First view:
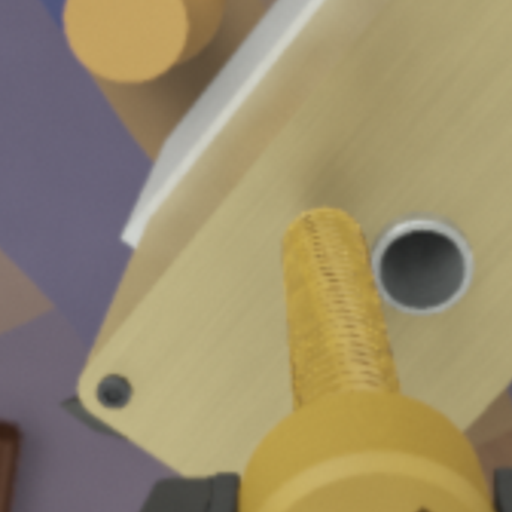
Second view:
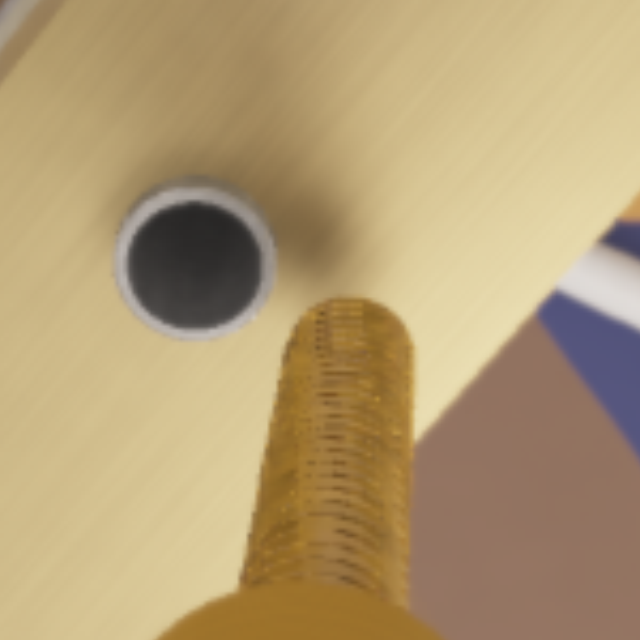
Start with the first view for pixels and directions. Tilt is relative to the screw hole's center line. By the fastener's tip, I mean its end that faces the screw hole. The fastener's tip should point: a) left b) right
b
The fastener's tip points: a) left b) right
a
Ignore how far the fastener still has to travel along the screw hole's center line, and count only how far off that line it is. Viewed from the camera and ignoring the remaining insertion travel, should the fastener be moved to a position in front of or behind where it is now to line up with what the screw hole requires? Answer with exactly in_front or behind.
behind
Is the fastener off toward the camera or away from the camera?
toward the camera
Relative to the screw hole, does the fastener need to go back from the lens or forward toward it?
Back from the lens, 6.8 mm.
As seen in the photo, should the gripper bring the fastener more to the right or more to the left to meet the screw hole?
It should bring it more to the right.
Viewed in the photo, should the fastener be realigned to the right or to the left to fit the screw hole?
Right
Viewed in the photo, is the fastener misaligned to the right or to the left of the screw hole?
Left
